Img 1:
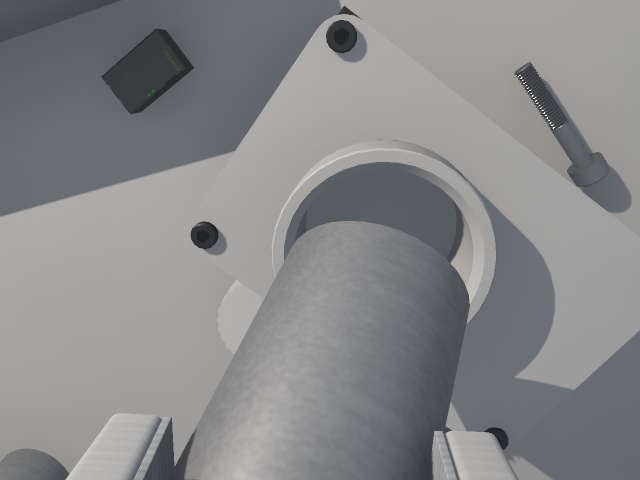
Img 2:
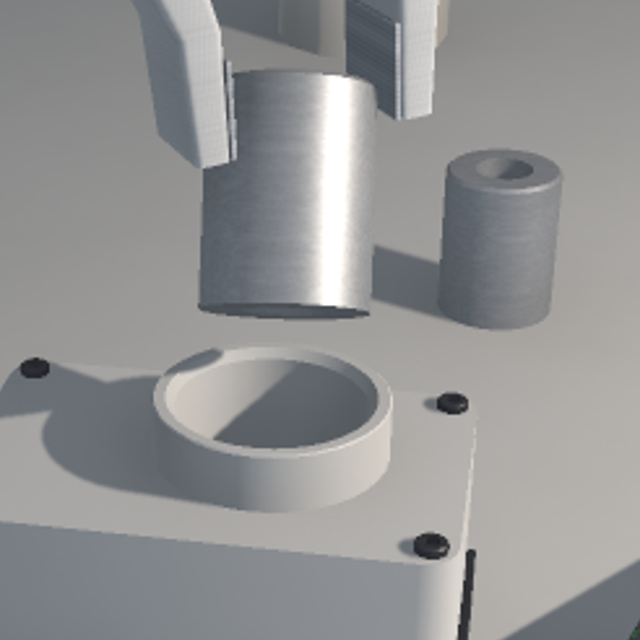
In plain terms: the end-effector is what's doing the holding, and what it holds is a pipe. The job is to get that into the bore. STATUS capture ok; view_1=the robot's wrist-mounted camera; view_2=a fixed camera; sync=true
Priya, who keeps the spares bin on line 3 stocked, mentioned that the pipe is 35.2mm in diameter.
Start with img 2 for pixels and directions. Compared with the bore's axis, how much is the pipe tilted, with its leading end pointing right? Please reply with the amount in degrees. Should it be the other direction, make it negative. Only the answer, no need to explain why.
-1

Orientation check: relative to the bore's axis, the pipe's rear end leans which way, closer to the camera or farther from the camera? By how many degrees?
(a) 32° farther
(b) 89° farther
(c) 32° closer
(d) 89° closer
a

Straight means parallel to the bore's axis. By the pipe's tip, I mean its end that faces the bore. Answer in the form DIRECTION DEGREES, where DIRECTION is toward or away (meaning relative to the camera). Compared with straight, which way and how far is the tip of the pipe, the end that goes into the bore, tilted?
toward 32

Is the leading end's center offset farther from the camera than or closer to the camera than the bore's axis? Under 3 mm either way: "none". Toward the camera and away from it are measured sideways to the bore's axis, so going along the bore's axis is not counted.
none

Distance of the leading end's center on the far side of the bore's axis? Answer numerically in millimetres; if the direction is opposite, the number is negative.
-0.4

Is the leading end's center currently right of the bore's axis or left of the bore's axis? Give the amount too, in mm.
Right, 2.3 mm

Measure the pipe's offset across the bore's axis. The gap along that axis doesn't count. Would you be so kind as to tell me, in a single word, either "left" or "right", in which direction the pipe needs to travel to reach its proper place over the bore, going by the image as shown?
left
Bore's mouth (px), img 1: (382, 260)
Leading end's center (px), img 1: (374, 290)
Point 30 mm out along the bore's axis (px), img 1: (385, 321)
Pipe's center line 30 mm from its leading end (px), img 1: (320, 436)
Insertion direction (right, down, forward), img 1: [0.10, -0.30, 0.95]
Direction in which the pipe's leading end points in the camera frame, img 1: [0.34, -0.68, 0.64]
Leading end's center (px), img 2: (284, 311)
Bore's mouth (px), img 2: (271, 395)
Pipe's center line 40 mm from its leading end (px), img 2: (291, 118)
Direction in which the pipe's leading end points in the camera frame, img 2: [-0.04, 1.00, -0.04]
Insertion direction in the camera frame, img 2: [0.03, 0.87, 0.49]
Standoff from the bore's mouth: 19.9 mm
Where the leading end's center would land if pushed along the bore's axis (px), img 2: (282, 396)
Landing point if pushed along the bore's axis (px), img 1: (373, 254)
